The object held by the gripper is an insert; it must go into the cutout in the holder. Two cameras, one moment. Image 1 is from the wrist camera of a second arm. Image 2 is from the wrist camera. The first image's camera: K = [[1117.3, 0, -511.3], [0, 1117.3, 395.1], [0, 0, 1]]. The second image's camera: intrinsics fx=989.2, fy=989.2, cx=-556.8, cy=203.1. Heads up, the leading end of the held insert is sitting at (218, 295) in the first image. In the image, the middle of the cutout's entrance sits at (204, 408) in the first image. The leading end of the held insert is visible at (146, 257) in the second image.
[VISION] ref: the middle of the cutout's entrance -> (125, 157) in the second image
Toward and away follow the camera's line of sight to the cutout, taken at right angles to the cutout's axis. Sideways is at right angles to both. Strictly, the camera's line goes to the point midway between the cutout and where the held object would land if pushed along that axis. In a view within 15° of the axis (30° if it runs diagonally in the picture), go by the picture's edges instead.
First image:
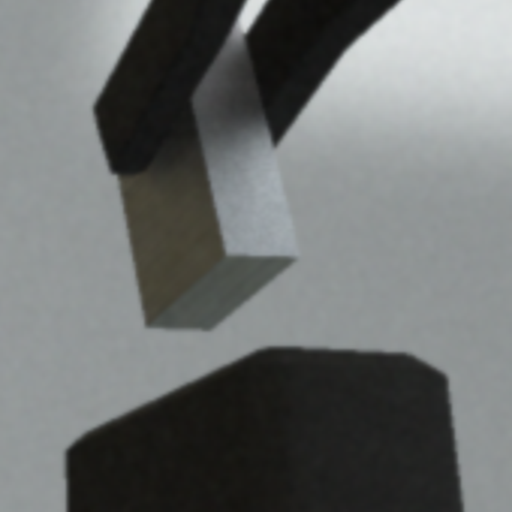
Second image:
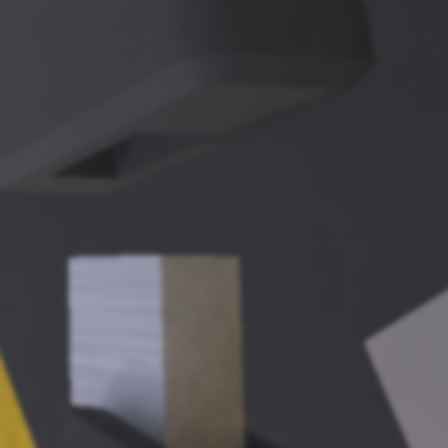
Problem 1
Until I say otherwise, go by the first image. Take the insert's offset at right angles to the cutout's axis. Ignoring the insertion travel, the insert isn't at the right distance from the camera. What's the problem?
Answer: It's too close to the camera.
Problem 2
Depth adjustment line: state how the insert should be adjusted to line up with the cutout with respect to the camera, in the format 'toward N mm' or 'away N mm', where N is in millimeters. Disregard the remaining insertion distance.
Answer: away 2.1 mm
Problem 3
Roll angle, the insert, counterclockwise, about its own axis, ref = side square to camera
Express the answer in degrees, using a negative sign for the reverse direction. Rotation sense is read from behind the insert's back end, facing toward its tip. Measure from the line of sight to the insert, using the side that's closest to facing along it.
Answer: +33
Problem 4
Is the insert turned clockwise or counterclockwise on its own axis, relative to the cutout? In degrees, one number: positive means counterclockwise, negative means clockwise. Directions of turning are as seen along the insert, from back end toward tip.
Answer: +1
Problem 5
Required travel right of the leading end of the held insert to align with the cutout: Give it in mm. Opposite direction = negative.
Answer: -1.8
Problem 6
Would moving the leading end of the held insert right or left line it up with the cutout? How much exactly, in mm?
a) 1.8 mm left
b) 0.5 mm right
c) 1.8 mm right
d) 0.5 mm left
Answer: a
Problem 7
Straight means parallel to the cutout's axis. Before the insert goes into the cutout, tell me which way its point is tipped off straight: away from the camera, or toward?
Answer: Toward
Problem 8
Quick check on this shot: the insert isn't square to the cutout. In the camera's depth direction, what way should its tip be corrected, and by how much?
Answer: Away from the camera, 8°
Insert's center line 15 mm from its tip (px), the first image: (190, 168)
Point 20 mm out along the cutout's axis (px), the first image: (191, 220)
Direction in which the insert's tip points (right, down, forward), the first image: [-0.07, 0.92, -0.40]
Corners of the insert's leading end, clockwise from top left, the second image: (69, 258), (160, 255), (238, 257), (135, 259)
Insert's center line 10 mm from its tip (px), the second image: (149, 361)
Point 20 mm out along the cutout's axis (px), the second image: (144, 354)
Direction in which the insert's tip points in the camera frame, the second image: [0.03, -1.00, 0.07]
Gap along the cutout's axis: 11.0 mm
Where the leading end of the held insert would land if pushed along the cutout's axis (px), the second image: (135, 149)
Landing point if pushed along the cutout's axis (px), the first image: (226, 402)
